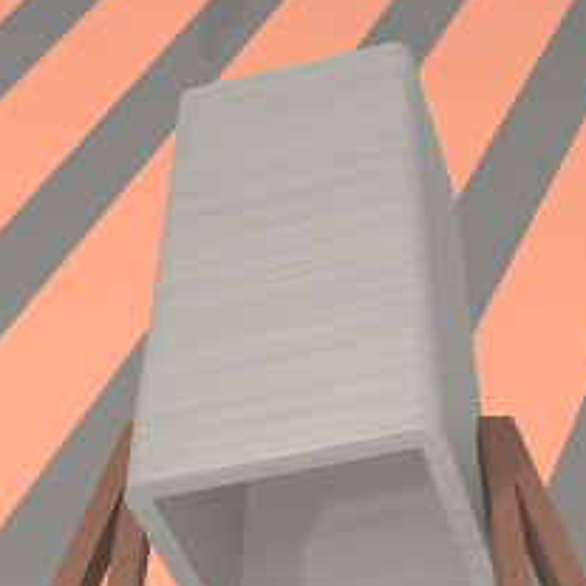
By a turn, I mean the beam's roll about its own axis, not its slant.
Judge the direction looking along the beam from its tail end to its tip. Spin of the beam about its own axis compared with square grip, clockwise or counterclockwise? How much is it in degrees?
16 degrees counterclockwise

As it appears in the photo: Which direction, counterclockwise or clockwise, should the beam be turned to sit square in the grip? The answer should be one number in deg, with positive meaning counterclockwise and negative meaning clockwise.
-16

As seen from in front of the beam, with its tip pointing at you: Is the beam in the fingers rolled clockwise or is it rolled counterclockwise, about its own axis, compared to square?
Clockwise
